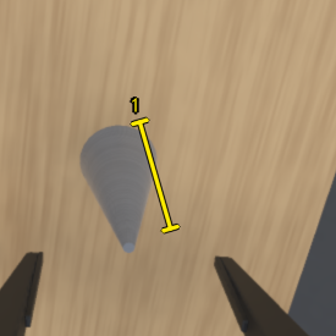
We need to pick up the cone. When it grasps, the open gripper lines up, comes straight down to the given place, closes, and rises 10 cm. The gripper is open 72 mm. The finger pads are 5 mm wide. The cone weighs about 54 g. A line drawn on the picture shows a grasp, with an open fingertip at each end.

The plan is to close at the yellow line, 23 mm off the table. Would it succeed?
No.
